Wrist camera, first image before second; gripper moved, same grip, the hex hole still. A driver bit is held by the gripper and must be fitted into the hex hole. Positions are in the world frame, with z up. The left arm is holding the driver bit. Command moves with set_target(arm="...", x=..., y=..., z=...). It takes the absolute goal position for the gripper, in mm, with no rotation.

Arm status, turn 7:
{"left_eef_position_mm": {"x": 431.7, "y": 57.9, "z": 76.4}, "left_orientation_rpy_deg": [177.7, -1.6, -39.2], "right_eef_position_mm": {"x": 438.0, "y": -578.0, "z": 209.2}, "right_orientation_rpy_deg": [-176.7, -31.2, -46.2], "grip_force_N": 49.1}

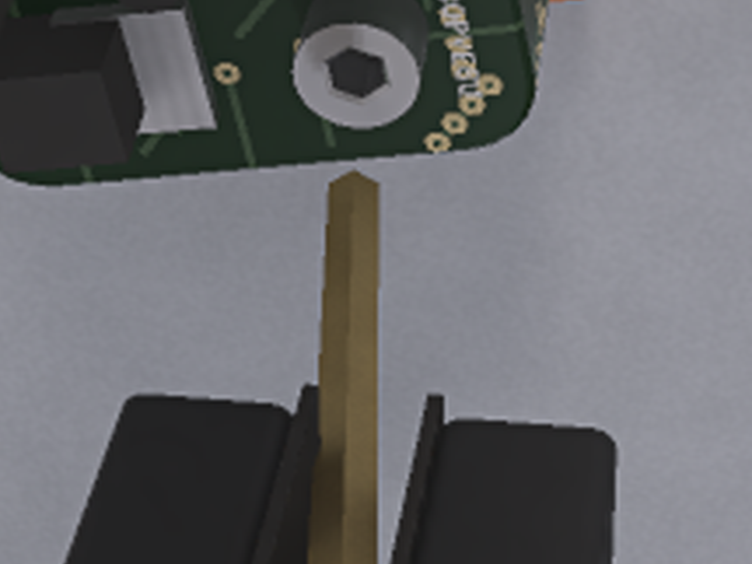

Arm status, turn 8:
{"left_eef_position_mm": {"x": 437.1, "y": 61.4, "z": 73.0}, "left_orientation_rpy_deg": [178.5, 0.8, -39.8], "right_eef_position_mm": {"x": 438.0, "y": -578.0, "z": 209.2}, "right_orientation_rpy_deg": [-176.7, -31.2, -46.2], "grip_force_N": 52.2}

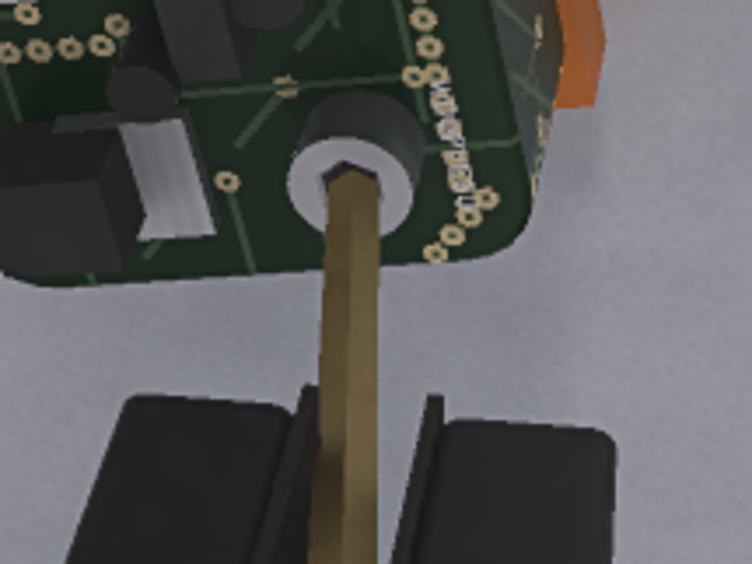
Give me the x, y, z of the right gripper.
{"x": 438.0, "y": -578.0, "z": 209.2}

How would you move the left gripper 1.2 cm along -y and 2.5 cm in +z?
set_target(arm="left", x=437.1, y=49.4, z=98.0)
